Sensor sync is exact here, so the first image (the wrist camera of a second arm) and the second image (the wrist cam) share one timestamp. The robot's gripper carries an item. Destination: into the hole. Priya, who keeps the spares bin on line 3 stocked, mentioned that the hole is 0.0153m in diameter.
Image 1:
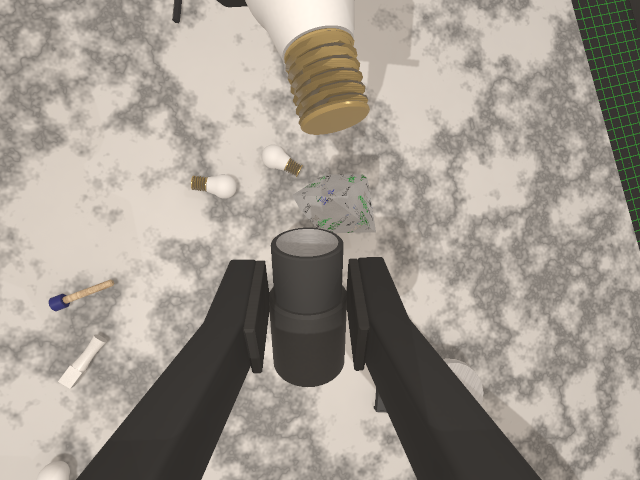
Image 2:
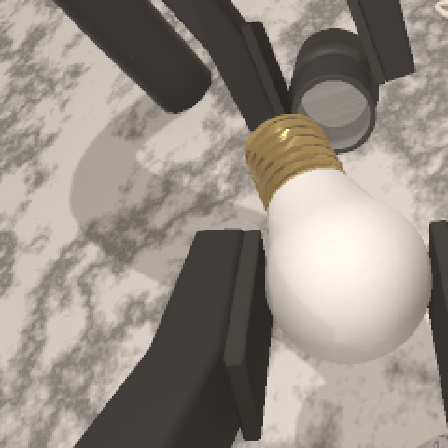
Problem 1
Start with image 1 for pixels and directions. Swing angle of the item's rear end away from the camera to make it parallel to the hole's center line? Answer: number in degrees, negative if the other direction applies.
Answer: -26

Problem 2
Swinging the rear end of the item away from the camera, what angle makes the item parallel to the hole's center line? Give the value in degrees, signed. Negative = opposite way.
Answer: -26

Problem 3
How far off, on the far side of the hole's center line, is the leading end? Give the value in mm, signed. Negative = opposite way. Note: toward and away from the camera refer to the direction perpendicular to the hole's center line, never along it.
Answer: -8

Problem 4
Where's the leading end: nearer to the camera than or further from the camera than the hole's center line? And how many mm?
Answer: Nearer, 8 mm

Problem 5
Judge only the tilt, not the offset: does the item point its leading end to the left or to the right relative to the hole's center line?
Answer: Right

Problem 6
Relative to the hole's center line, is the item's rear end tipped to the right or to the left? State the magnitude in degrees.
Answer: Left, 14 degrees
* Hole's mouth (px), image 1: (307, 241)
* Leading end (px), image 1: (335, 121)
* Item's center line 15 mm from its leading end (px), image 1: (316, 45)
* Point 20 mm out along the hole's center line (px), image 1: (306, 160)
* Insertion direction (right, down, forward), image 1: [0.00, 0.90, 0.44]
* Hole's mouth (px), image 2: (333, 116)
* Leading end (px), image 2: (283, 144)
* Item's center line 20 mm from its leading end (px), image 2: (325, 231)
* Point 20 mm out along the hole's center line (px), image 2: (333, 152)
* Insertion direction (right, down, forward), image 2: [-0.02, -0.43, 0.90]
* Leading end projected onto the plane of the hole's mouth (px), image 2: (294, 92)
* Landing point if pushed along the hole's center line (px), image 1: (332, 256)

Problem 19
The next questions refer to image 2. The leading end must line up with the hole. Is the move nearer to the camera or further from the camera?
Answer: Further

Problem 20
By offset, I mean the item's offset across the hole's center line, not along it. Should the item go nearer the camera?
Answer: No

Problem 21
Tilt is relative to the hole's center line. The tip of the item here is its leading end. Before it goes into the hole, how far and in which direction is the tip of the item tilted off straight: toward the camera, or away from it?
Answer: 18° toward the camera
